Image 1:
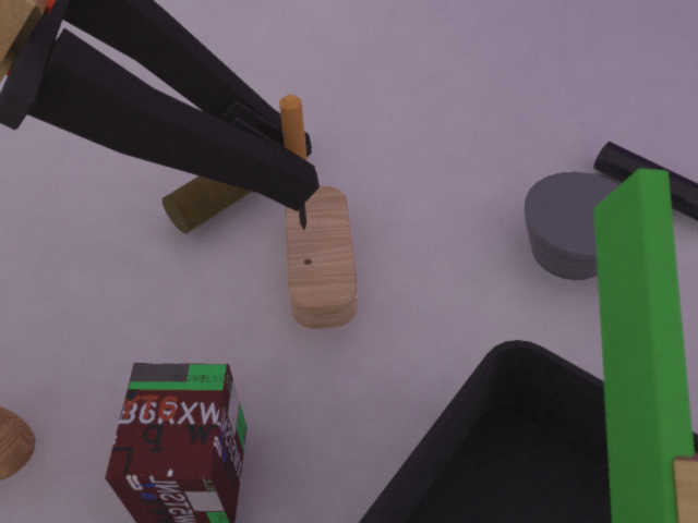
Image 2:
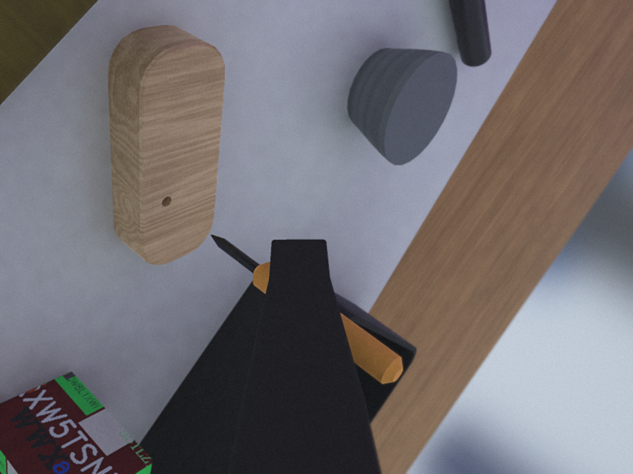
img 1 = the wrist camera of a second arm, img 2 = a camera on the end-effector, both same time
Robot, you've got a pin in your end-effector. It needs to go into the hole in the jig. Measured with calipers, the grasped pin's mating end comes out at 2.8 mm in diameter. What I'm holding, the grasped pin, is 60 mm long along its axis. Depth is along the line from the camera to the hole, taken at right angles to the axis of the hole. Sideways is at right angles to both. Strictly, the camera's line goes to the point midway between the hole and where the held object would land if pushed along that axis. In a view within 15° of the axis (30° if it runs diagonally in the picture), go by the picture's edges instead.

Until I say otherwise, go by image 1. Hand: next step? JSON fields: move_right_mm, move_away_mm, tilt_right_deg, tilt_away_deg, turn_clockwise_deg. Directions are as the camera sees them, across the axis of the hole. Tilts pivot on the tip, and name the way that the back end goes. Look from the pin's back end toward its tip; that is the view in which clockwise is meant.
{"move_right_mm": 0.0, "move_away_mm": 0.0, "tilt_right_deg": 0, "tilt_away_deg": 0, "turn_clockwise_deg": 0}
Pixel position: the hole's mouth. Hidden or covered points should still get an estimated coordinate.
(307,261)
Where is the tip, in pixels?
(304,230)
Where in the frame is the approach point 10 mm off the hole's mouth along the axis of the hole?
(305,245)
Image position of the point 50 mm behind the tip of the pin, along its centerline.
(292,124)
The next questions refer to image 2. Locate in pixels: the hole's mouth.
(166,201)
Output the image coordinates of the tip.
(211,235)
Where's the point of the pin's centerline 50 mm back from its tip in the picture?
(360,347)
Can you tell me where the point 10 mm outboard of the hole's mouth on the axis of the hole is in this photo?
(190,219)
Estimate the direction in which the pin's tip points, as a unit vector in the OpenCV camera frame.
[-0.73, -0.49, 0.47]
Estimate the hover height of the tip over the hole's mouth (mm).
19 mm
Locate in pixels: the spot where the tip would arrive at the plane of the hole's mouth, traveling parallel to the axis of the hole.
(166,201)
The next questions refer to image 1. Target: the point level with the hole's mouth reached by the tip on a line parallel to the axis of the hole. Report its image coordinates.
(307,261)
